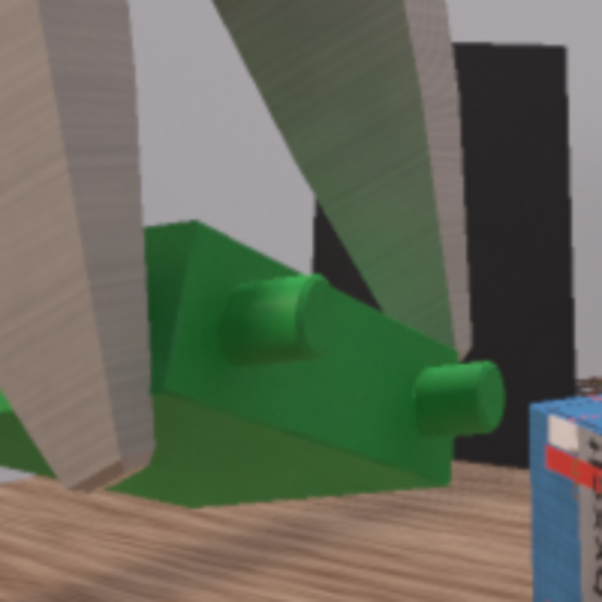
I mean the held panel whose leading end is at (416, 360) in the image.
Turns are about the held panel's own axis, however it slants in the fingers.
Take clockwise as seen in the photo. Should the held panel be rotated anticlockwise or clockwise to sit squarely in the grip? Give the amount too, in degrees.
17.8° anticlockwise
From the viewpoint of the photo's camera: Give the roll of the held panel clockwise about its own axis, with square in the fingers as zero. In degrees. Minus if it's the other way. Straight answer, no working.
+17.8
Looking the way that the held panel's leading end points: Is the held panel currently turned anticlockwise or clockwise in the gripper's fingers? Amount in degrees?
17.8° anticlockwise
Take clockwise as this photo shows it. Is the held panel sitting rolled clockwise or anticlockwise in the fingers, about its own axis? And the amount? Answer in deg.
17.8° clockwise
